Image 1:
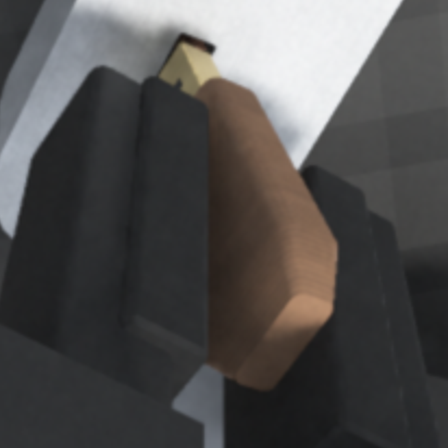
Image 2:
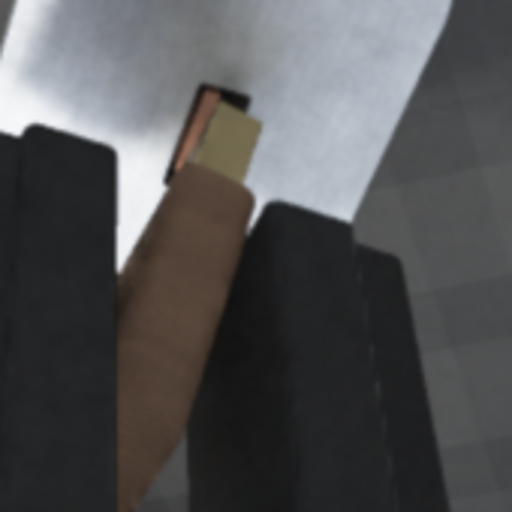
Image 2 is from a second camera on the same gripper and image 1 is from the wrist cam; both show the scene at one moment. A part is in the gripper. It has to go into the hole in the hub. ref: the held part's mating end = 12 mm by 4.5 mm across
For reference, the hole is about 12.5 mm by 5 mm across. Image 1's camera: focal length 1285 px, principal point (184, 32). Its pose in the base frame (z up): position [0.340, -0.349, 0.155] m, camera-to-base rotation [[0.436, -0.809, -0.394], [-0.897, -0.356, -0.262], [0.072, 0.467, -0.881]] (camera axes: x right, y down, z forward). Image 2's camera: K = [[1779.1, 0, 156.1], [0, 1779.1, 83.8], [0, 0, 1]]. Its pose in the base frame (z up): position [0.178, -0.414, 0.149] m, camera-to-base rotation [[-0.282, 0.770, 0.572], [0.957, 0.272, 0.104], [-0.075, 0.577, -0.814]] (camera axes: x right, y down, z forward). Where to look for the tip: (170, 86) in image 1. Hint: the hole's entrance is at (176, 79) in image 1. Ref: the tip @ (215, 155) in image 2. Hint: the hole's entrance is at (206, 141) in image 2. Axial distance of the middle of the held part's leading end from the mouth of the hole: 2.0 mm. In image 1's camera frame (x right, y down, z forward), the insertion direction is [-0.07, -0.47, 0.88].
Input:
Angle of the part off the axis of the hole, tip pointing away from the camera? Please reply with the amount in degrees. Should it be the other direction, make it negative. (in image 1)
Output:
-2.5
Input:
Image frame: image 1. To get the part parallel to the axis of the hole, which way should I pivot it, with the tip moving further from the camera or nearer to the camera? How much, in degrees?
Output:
further, 2.5°
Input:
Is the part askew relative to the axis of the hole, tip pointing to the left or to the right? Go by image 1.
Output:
left
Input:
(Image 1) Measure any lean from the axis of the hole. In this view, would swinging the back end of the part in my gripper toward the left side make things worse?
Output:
No
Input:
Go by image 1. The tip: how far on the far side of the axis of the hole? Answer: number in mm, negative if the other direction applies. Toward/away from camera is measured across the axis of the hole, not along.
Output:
-0.3
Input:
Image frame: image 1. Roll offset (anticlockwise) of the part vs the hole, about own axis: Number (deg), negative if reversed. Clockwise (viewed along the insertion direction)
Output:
-6.2
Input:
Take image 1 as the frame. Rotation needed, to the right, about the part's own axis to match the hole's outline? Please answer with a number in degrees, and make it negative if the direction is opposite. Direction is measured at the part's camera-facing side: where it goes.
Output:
-6.2
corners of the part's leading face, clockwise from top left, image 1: (180, 40), (211, 54), (160, 131), (129, 119)
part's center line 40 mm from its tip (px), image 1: (266, 305)
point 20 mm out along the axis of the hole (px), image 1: (189, 172)
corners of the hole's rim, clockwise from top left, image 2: (200, 81), (253, 96), (211, 199), (160, 184)
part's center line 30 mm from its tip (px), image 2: (131, 387)
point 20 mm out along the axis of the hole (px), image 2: (193, 288)
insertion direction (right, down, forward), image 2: [0.08, -0.58, 0.81]
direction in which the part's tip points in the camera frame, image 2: [0.24, -0.56, 0.79]
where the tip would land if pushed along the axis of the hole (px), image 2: (216, 142)
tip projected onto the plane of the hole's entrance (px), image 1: (169, 78)
